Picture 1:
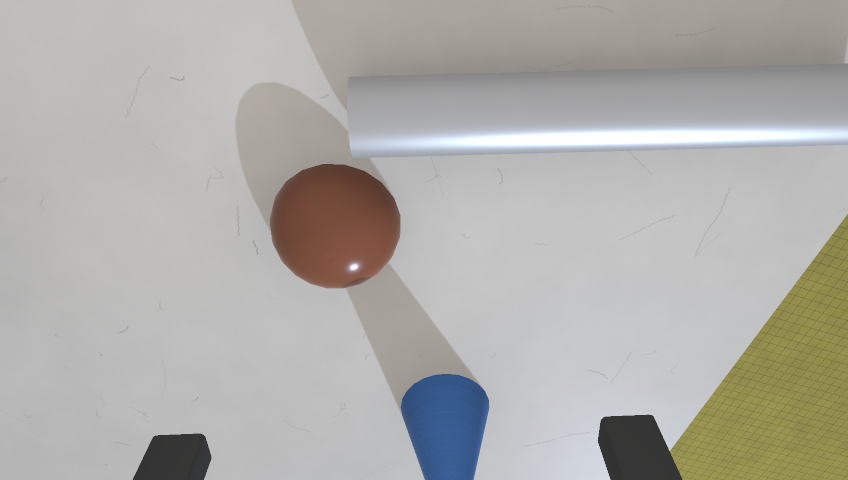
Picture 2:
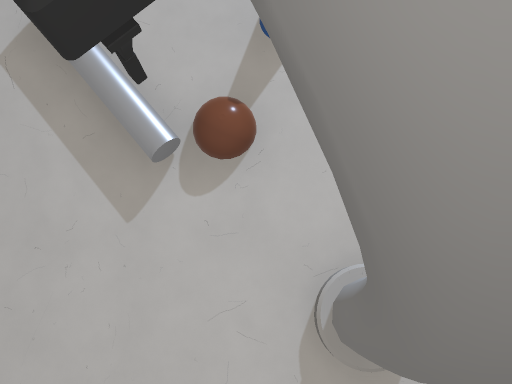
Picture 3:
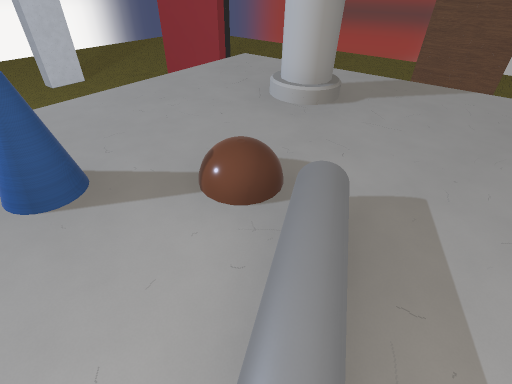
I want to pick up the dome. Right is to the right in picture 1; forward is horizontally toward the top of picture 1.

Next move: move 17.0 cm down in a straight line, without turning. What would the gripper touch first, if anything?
The solid steel rod
